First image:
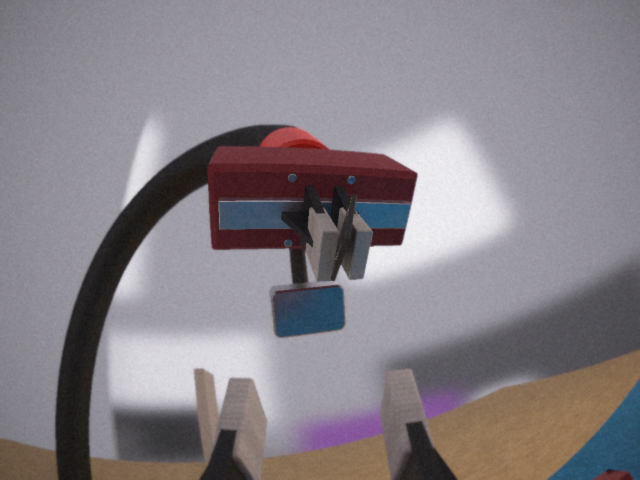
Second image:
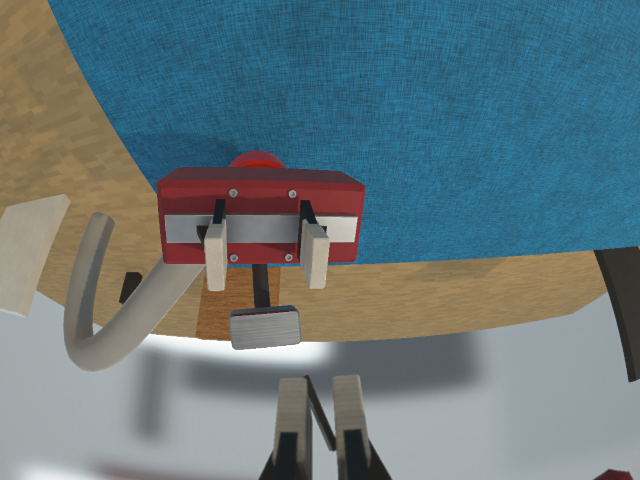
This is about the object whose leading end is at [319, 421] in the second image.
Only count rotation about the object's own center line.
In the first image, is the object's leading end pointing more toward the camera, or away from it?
toward
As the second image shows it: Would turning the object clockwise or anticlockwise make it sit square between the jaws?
clockwise
